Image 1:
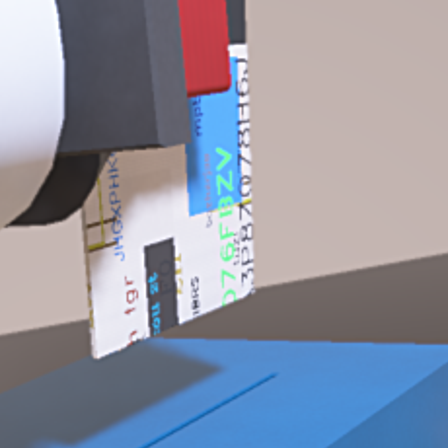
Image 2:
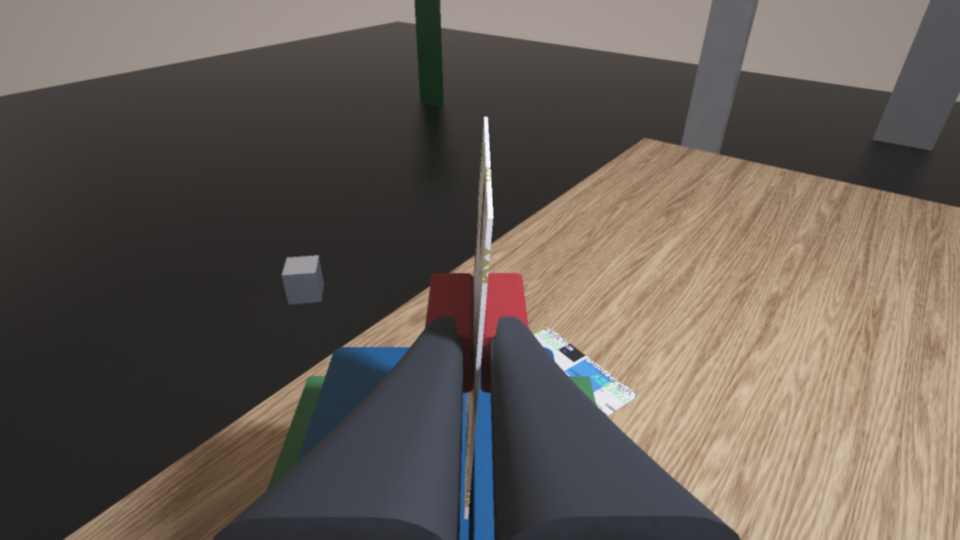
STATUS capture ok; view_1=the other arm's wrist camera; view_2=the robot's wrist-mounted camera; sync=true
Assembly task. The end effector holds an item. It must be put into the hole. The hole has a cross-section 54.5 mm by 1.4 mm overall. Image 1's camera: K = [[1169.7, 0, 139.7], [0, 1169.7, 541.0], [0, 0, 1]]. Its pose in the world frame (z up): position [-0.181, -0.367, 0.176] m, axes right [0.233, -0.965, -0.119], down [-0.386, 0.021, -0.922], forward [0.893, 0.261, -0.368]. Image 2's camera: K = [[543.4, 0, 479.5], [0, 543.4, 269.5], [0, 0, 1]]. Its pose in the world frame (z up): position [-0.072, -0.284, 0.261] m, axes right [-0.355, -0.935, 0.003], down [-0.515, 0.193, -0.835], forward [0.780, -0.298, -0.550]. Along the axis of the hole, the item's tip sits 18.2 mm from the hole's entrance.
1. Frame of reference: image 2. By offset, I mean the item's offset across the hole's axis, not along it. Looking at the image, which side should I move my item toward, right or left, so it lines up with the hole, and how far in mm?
Right, 1.2 mm

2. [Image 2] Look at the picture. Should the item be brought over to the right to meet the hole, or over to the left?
right

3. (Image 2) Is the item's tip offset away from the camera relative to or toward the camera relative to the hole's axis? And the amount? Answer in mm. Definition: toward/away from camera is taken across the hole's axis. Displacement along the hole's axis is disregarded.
toward, 4.7 mm

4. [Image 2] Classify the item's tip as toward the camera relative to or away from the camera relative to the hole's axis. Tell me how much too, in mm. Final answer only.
toward, 4.7 mm

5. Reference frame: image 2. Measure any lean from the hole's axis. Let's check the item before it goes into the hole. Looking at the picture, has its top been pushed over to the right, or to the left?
Right

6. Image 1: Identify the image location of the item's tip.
(181, 322)

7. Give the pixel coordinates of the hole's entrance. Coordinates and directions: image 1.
(208, 410)

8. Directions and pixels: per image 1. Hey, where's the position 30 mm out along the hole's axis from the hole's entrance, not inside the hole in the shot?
(192, 253)

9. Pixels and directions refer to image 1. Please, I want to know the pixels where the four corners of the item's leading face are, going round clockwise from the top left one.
(98, 356), (246, 294), (250, 294), (102, 357)

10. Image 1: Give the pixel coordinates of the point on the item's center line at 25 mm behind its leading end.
(173, 182)

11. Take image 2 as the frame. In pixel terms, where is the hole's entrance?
(471, 460)

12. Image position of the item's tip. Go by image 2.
(467, 434)

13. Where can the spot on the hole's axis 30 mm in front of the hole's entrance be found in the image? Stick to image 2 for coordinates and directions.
(471, 394)

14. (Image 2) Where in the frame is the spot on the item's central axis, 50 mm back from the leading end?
(477, 296)

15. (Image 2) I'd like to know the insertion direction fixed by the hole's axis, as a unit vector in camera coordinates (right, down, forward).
[0.00, 0.84, 0.55]

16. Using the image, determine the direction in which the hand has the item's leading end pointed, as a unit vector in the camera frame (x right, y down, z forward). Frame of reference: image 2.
[-0.06, 0.84, 0.54]

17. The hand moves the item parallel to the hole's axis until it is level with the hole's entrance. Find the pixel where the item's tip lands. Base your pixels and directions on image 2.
(468, 473)

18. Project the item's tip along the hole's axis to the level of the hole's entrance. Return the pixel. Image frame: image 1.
(191, 417)

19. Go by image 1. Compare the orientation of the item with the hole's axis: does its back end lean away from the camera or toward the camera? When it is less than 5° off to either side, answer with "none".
none

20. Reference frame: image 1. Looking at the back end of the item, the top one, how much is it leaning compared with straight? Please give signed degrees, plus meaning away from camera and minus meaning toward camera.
-1.5°
